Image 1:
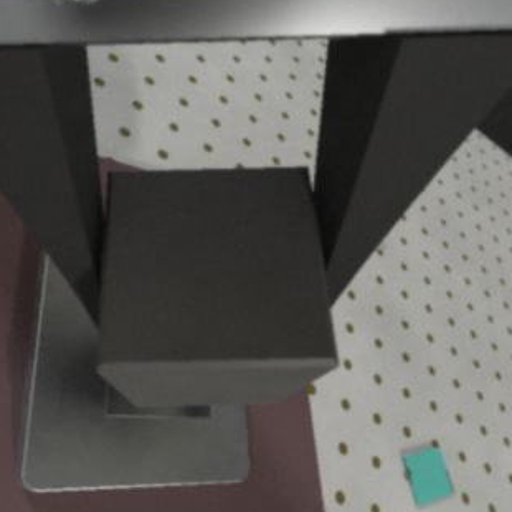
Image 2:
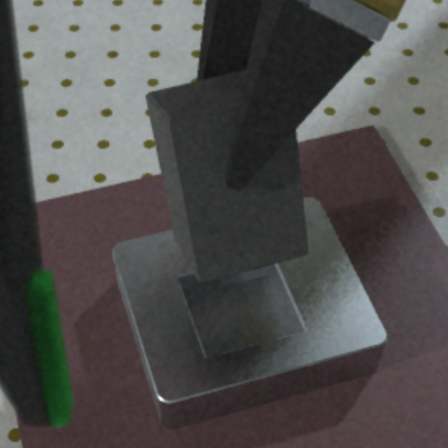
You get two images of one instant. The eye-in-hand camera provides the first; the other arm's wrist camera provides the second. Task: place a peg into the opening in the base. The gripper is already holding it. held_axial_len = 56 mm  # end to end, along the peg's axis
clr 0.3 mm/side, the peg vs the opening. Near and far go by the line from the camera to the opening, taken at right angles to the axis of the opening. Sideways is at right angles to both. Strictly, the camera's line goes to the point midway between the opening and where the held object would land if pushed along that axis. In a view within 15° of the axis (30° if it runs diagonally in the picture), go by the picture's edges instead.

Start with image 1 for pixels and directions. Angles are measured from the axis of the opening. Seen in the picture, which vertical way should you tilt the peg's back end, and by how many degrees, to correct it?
Down, 12°
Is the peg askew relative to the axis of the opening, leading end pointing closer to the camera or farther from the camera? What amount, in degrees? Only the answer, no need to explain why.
24 deg farther
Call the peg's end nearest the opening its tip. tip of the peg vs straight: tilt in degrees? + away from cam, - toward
+24°
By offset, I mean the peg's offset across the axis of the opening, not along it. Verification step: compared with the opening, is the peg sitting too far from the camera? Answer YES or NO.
NO
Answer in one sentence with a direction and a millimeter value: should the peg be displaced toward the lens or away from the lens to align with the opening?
It should be displaced 1.0 mm away from the lens.
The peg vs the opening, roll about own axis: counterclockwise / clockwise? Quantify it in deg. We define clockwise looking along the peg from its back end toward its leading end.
0 deg
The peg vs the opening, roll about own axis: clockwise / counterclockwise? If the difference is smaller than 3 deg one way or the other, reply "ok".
ok
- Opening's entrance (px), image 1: [162, 360]
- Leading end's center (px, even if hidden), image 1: [202, 339]
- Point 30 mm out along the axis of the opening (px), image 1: [201, 338]
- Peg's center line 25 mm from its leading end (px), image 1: [206, 313]
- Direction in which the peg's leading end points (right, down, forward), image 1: [0.02, 0.35, 0.93]
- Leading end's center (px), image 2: [238, 249]
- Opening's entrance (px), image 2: [239, 302]
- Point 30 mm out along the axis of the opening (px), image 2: [241, 253]
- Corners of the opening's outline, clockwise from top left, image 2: [177, 276], [270, 253], [304, 329], [206, 355]
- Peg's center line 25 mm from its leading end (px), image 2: [228, 183]
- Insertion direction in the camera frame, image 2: [0.01, 0.52, 0.86]
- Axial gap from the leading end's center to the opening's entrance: 32.0 mm
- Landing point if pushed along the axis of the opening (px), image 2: [237, 301]
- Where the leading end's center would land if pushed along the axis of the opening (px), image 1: [161, 362]
